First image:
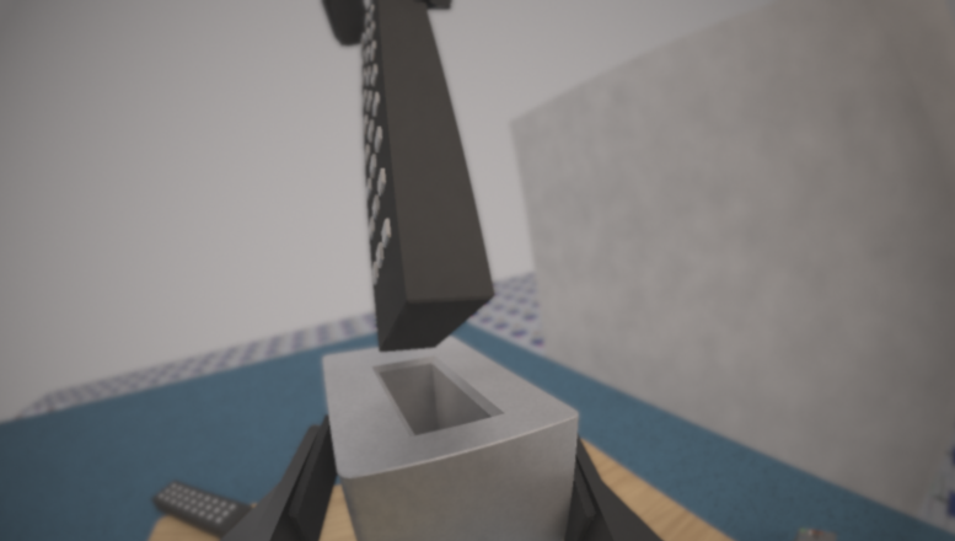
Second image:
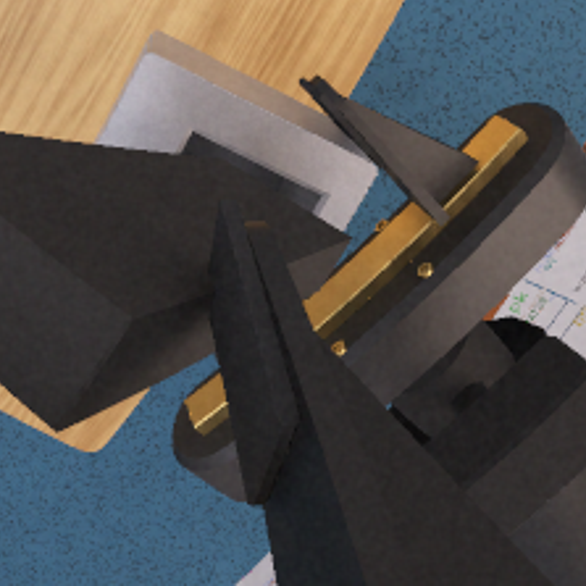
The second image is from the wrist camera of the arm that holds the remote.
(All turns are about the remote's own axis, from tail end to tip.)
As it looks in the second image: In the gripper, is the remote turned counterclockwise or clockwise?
clockwise
